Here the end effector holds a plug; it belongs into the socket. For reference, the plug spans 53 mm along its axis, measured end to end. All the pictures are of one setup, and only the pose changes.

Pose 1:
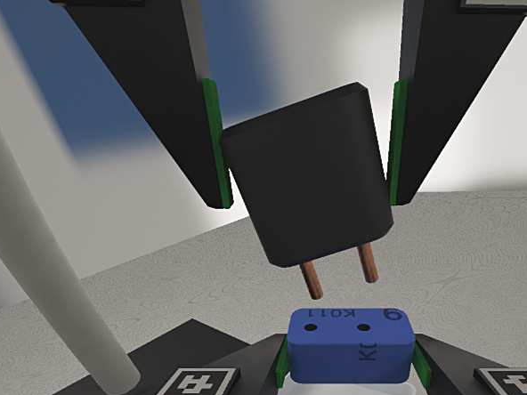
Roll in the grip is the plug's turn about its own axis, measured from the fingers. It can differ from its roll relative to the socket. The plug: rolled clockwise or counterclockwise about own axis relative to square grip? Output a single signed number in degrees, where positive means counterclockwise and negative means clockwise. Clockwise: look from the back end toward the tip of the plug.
0
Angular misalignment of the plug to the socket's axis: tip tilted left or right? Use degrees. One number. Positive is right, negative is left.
17
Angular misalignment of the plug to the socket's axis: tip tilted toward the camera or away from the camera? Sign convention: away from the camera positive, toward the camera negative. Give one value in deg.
1
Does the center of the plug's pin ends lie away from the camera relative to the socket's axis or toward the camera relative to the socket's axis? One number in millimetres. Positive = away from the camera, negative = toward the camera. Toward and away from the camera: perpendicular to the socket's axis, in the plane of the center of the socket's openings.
0.1
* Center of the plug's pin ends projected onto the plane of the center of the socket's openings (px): (343, 327)

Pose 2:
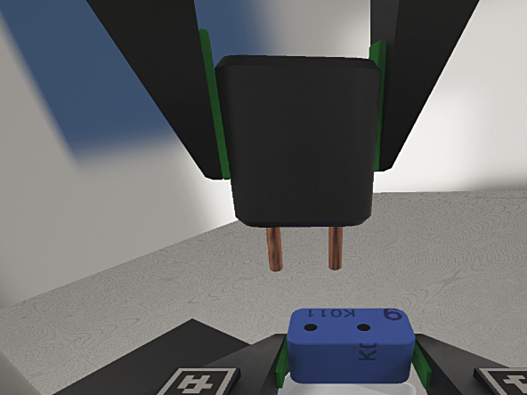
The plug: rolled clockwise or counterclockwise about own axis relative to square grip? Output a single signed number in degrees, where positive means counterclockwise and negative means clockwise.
-14
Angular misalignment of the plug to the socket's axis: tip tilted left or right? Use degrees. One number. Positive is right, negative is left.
0
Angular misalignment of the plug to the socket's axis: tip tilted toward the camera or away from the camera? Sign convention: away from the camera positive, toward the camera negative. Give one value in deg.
0
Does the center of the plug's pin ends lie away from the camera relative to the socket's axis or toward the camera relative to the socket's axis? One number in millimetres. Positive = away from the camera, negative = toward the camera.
0.9
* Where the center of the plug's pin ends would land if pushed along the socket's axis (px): (308, 326)

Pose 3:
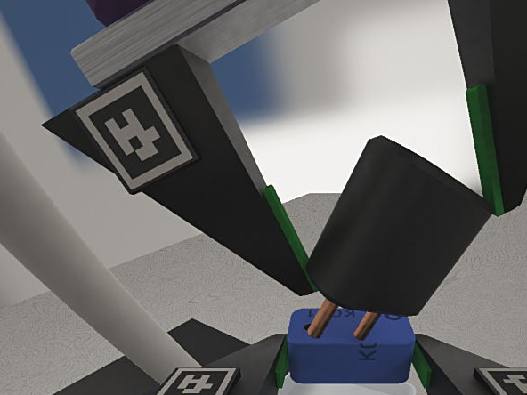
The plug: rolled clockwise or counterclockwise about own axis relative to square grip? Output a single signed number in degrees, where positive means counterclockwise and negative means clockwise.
28
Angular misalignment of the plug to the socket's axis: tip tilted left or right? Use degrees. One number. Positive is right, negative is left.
-27
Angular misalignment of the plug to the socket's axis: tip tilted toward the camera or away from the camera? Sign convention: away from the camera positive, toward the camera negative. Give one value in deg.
-2
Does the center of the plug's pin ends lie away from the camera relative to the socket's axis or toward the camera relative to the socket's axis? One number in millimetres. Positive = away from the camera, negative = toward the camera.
-13.5
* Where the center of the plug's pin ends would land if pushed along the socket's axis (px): (337, 349)

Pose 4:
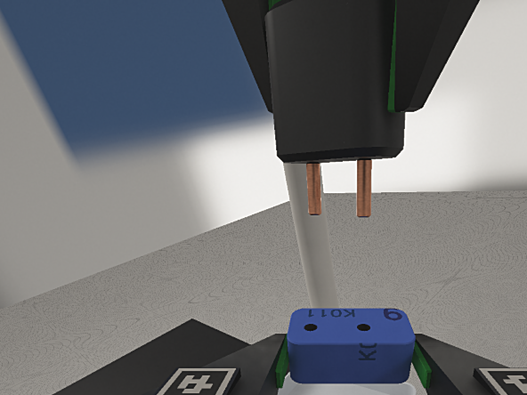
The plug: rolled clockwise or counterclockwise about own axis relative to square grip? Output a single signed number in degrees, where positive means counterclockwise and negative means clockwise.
7
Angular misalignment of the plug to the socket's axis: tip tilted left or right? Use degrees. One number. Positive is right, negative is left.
2
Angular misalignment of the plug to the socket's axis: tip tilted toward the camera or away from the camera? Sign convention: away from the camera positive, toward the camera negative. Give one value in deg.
-8
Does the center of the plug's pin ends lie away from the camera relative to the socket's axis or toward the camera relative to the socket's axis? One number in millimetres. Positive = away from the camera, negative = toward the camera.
8.4
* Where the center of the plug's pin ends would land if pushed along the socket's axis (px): (337, 315)
